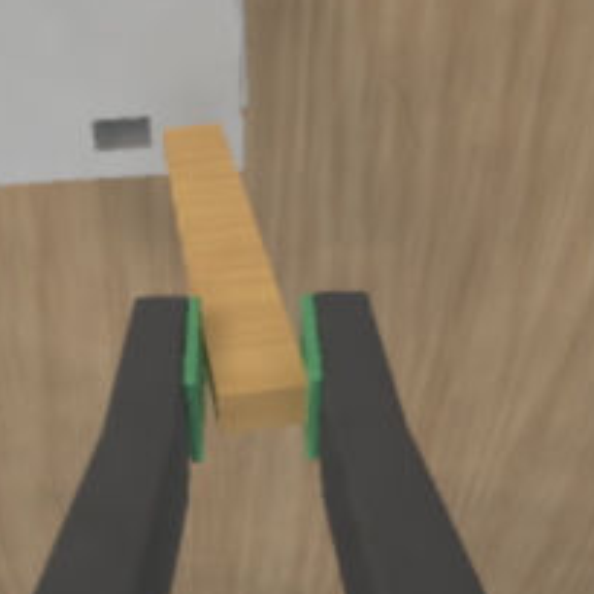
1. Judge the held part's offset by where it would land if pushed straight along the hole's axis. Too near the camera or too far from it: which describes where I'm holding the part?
Too near the camera.
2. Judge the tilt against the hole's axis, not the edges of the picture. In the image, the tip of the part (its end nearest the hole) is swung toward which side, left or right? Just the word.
left
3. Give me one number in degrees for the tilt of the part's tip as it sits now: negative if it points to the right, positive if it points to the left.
+8.4°
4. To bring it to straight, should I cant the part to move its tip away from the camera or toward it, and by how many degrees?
Tip toward the camera, 2.8°
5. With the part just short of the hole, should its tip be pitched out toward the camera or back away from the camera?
Out toward the camera
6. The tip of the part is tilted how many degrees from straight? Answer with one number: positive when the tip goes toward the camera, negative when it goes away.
-2.8°
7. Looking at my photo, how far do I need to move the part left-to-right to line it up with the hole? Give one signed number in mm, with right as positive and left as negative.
-17.2 mm
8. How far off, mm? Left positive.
-17.2 mm
